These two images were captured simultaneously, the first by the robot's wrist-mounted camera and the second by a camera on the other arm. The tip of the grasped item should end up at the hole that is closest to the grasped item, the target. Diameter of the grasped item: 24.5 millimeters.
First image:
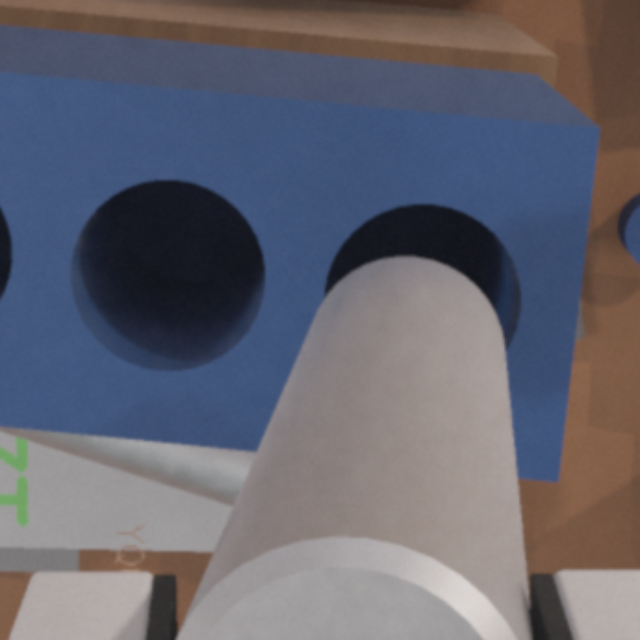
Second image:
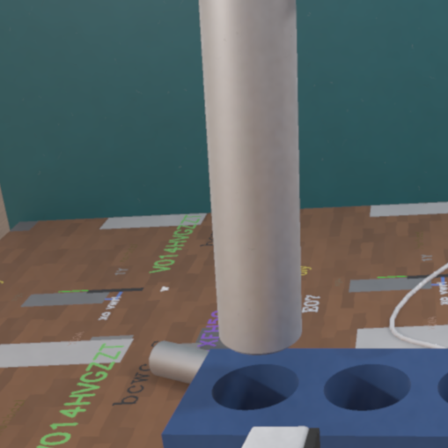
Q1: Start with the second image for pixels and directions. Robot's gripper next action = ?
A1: Tilt the grasped item's rear end 4.0 degrees left and 3.2 degrees farther from the camera, pivoting on its tip. Shift the grasped item 3.4 mm left and 2.5 mm closer to the camera. Then slide it straight in.

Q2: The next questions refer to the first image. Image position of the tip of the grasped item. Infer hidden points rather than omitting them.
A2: [406, 351]

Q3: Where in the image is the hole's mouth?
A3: [422, 300]

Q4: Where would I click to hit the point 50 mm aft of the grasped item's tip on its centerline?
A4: [390, 450]

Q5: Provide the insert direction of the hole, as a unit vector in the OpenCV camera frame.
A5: [0.05, -0.14, 0.99]

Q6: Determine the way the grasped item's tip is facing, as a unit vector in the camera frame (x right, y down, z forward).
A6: [0.13, -0.09, 0.99]

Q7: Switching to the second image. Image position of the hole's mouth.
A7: [255, 386]

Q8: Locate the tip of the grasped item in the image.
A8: [260, 336]

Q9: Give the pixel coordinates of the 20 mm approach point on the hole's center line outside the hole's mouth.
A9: [248, 327]

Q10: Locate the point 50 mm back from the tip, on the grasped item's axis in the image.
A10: [254, 180]

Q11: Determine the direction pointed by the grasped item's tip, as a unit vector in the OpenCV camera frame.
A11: [-0.03, 0.92, 0.40]

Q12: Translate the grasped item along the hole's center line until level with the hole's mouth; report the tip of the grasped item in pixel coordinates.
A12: [266, 380]

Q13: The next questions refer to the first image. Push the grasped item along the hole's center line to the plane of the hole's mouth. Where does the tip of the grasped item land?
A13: [400, 323]

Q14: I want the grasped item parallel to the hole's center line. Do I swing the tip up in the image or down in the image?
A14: Up

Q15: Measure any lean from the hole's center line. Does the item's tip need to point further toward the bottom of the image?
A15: No
